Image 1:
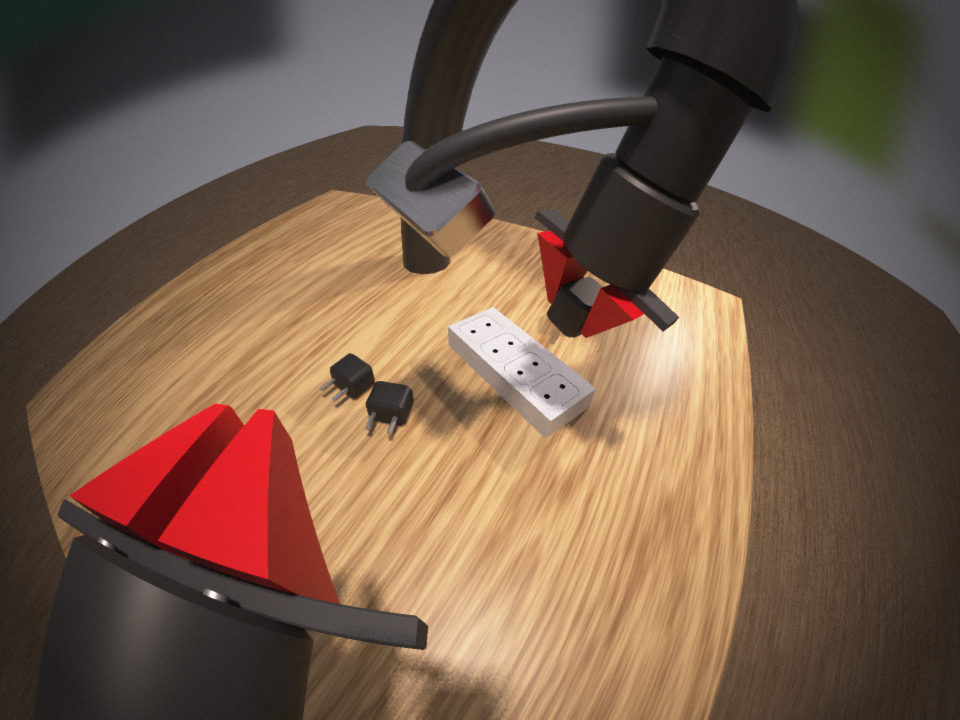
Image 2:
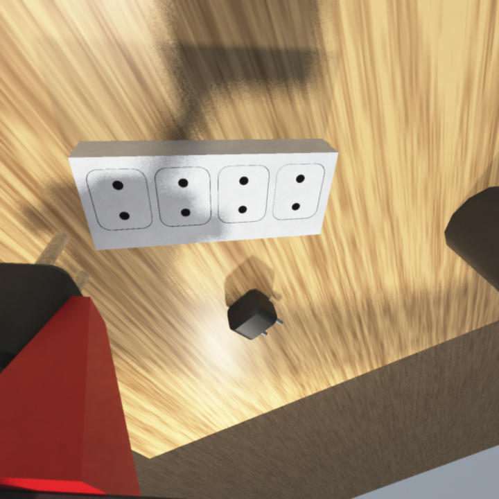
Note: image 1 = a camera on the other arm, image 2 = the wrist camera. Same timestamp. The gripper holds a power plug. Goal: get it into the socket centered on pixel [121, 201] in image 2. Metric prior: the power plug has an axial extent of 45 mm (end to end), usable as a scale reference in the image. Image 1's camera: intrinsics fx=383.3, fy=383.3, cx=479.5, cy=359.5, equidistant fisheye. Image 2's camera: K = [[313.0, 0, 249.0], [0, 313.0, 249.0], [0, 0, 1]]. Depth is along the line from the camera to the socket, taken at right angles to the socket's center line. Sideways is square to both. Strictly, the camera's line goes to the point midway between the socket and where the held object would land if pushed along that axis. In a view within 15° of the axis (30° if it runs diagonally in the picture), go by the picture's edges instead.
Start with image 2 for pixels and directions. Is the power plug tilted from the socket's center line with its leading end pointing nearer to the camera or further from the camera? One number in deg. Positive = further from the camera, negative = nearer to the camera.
-13.7

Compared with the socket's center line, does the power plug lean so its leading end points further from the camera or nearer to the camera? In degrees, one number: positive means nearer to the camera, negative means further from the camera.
13.7

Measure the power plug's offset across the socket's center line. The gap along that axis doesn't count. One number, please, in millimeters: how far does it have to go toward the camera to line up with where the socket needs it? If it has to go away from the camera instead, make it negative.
-13 mm

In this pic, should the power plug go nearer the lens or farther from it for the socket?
Farther

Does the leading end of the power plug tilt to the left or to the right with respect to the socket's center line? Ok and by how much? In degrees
Right, 8.1 degrees

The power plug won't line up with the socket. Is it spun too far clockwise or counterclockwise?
It's spun 2.6° too far counterclockwise.

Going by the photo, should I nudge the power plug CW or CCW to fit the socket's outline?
Nudge it 2.6° CW.

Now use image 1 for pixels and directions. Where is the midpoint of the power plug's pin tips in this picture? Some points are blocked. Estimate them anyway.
[559, 338]

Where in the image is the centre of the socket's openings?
[554, 391]

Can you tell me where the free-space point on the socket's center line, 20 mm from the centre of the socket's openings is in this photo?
[559, 375]

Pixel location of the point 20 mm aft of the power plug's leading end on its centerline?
[572, 318]

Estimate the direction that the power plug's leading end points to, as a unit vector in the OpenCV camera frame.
[-0.29, 0.63, 0.72]

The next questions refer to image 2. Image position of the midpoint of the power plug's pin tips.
[74, 255]

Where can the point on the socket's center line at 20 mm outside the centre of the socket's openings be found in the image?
[116, 220]

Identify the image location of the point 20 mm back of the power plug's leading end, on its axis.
[45, 303]

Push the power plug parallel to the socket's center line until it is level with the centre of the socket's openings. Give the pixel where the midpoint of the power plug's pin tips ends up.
[106, 173]

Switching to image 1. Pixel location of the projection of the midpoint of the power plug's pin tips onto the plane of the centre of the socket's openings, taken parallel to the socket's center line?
[544, 403]

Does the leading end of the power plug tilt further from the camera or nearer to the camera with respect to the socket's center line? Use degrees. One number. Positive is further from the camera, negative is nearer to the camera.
0.3
